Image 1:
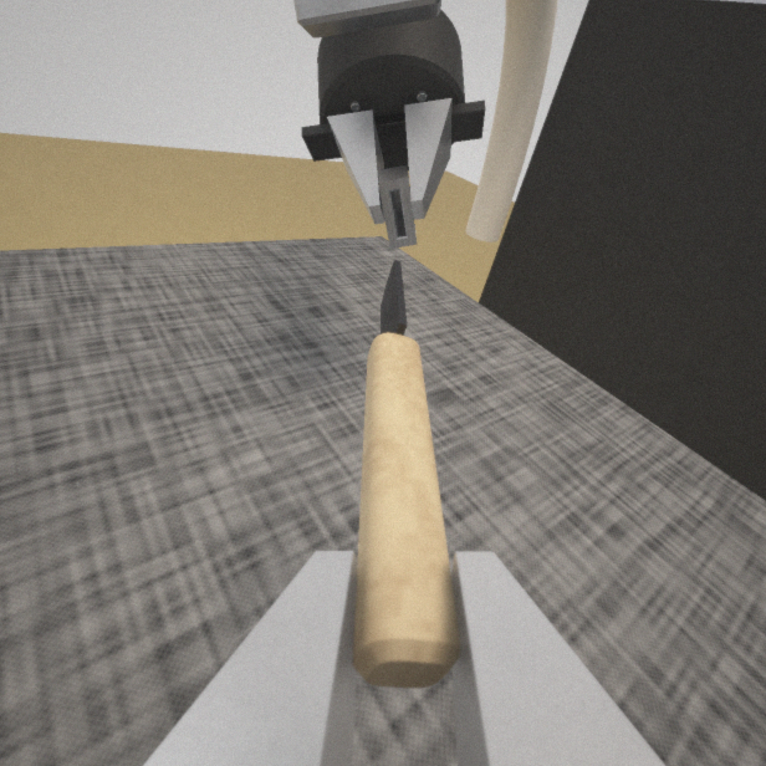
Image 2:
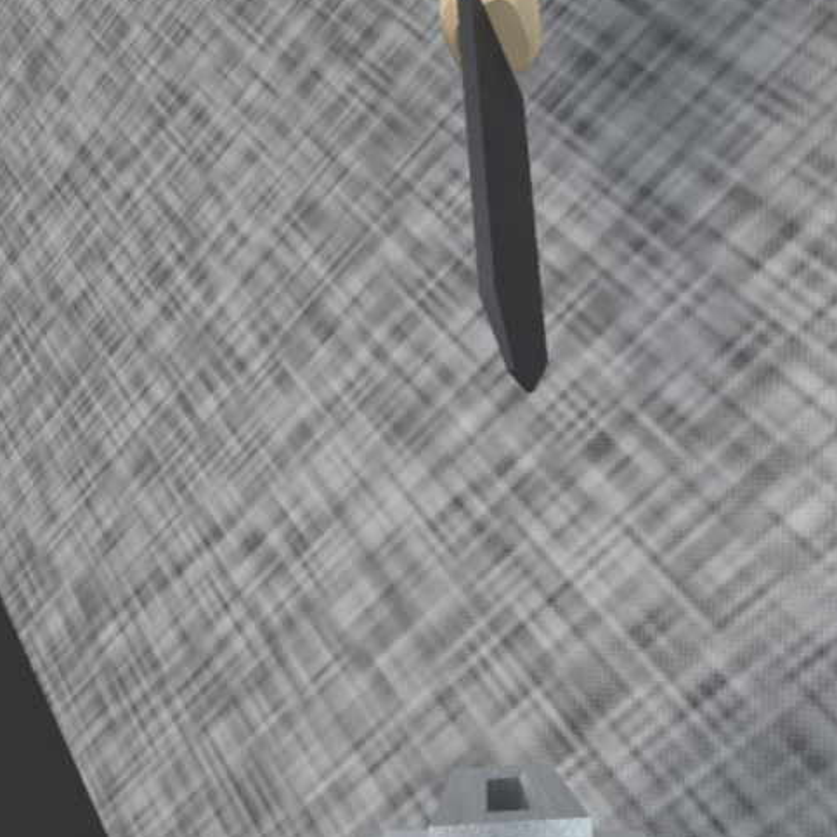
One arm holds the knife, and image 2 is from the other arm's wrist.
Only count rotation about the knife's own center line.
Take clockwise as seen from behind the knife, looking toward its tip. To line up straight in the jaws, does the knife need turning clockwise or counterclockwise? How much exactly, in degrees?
Counterclockwise, 18 deg
